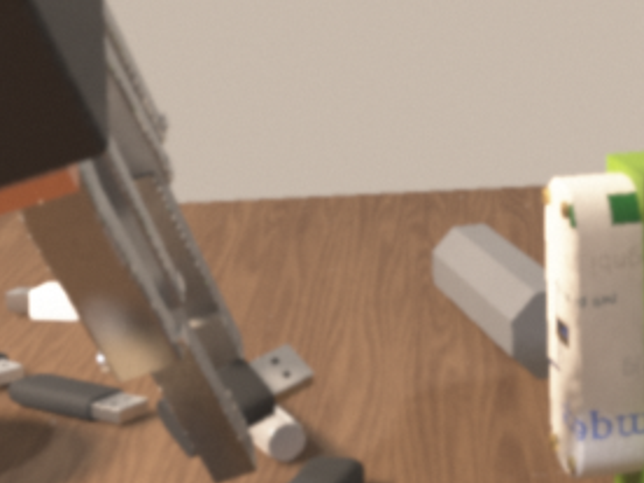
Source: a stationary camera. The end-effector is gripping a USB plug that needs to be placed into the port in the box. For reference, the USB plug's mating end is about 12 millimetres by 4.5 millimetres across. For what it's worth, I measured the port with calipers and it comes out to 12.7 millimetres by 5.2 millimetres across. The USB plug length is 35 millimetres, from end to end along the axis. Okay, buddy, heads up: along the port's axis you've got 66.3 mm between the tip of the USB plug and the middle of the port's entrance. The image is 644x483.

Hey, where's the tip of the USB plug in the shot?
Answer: [300, 363]

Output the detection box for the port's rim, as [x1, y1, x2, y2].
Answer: [555, 315, 569, 348]

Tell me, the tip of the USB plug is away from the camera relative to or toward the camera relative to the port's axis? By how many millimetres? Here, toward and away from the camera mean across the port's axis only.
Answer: Hard to tell from this view: probably between 6.0 mm toward and 5.0 mm away. I'd look again from closer, or from another side.

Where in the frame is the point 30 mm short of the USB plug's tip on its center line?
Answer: [192, 420]

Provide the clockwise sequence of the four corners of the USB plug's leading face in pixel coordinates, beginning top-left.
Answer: [287, 342], [314, 372], [314, 385], [287, 355]

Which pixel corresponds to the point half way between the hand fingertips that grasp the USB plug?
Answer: [228, 407]

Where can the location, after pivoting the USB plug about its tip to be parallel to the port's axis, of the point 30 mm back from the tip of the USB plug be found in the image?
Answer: [175, 377]

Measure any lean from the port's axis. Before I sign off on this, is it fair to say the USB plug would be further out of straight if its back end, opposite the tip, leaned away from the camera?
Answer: No

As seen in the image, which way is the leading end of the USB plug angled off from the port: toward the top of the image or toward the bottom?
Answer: top

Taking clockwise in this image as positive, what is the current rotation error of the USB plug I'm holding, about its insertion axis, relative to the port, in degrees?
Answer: +31.1°

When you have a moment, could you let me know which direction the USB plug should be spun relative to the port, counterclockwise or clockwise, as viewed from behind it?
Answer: Counterclockwise

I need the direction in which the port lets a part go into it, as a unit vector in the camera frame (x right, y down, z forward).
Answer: [0.96, -0.05, 0.29]

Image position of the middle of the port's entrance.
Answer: [562, 331]

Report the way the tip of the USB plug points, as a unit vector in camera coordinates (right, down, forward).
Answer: [0.75, -0.32, 0.58]

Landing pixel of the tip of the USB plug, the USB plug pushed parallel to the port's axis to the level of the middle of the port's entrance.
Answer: [562, 334]
